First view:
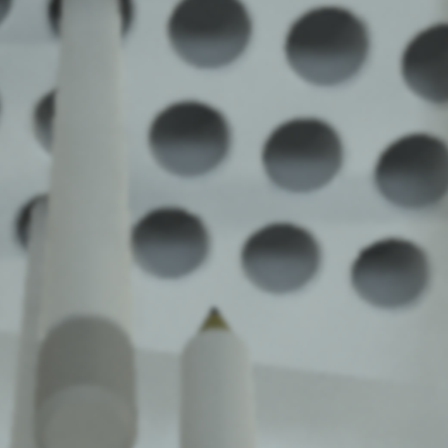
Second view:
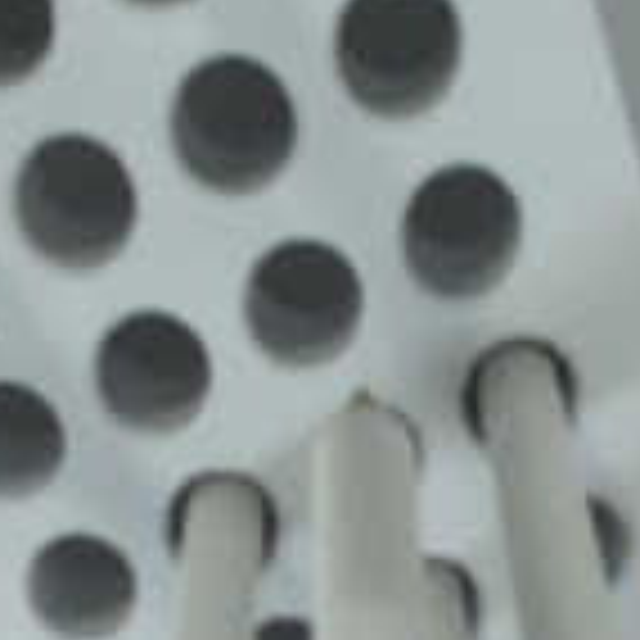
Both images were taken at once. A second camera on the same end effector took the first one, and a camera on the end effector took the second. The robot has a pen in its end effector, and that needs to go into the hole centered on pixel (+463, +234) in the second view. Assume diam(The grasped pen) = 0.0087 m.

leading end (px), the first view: x=214, y=309
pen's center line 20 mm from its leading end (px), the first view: x=216, y=383
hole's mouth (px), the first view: x=169, y=246
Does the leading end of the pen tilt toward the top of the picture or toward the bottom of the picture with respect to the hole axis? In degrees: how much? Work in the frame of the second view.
3.6 deg up
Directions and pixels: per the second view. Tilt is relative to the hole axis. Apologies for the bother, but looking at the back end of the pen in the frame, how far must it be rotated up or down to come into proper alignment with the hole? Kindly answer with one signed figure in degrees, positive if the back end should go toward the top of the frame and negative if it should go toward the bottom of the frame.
+3.6°
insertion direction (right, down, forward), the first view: [-0.02, -0.40, 0.92]
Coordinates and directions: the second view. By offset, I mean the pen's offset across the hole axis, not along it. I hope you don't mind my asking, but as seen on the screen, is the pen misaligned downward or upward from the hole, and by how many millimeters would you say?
Downward, 2.1 mm
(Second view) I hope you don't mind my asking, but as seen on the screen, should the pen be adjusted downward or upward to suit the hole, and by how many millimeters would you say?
Upward, 2.1 mm
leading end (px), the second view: x=361, y=391
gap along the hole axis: 41.6 mm
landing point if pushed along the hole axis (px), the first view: x=196, y=184
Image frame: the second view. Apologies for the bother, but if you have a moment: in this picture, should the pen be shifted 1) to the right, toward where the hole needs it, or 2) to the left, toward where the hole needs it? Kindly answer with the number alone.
1
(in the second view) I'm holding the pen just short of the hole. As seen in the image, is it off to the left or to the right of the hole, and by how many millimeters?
To the left, 11.2 mm
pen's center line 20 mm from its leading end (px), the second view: x=365, y=488
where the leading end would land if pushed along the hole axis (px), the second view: x=356, y=257
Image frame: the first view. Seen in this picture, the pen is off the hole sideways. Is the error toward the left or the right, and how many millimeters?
Toward the right, 5.3 mm
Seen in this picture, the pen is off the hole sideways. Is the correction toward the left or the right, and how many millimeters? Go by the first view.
Toward the left, 5.3 mm
